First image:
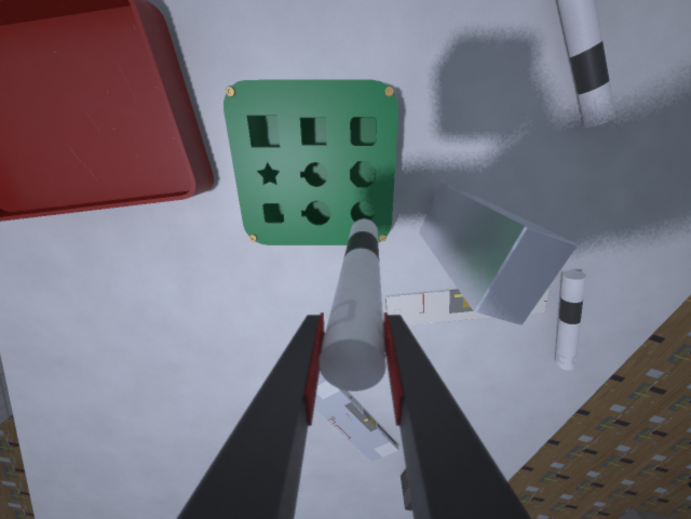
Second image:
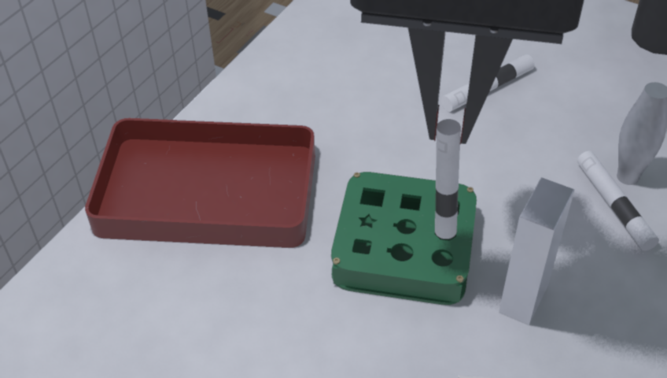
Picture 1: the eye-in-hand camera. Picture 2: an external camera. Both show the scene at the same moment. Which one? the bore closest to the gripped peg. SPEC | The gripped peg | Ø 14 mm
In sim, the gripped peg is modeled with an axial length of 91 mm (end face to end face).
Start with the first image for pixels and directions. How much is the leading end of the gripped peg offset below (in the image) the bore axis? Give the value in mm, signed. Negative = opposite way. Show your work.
Tip at (364, 232), bore at (362, 213)
Gap along the axis ≈ 31.3 mm
Pushed straight in, it lands at (362, 216)
Its miss has a component of 3.1 px toward the bottom of the picture
Scale that way ≈ 1.57 px/mm
Offset = 3.1 / 1.57 = 2.0 mm
Final answer: 2.0
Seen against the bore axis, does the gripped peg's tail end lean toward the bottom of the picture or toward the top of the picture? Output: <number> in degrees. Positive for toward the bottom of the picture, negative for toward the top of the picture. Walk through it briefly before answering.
Tip at (364, 232)
50 mm back along its center line: (360, 275)
If it were straight, that would be at (369, 277)
The difference has a component of 1.8 px toward the top of the picture
At about 2.55 px/mm, that's 1.8 / 2.55 = 0.7 mm
Its tail end leans asin(0.7 / 50) = 1° that way, so its tip points toward the bottom of the picture
Final answer: -1
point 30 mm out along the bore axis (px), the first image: (364, 227)
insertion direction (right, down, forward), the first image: [0.00, -0.39, 0.92]
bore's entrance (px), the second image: (442, 257)
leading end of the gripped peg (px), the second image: (445, 230)
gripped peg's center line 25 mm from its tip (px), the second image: (446, 204)
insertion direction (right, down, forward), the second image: [0.01, 0.67, 0.74]
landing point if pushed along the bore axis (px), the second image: (442, 260)
